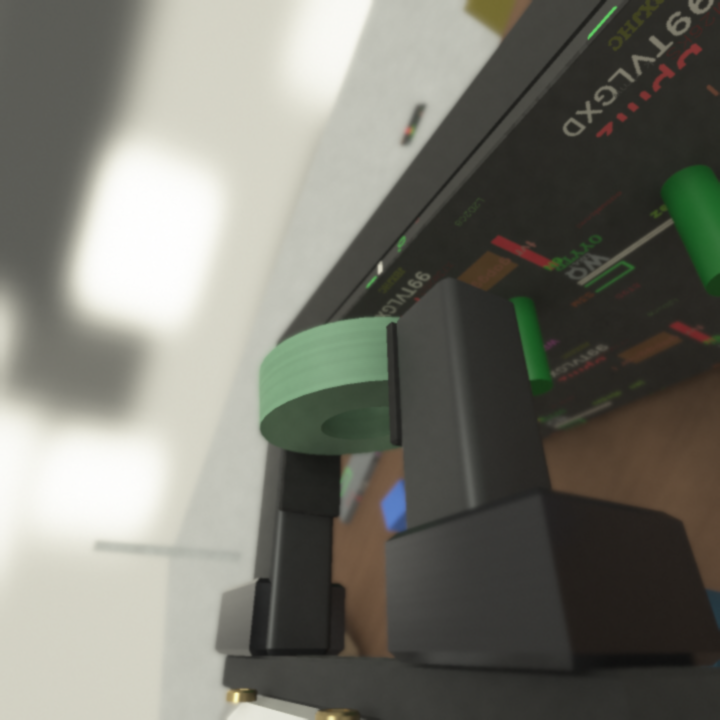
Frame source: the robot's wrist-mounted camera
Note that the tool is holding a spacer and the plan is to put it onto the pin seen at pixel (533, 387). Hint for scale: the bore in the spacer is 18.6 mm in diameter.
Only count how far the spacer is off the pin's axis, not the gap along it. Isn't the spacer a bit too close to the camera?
Yes
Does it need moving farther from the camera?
Yes.
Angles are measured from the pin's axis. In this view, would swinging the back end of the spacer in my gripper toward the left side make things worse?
No
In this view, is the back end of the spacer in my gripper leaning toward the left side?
No
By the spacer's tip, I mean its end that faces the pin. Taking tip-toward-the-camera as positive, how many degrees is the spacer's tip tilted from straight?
6 degrees
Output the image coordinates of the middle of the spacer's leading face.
[362, 370]
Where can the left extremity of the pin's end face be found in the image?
[514, 389]
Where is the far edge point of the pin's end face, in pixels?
[532, 396]
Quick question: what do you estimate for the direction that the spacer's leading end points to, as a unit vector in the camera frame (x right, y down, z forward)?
[-0.11, -0.89, 0.44]
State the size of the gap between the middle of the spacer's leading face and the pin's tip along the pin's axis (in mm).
3
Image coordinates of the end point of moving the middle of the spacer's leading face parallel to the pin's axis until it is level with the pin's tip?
[362, 358]
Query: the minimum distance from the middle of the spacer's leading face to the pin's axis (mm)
42
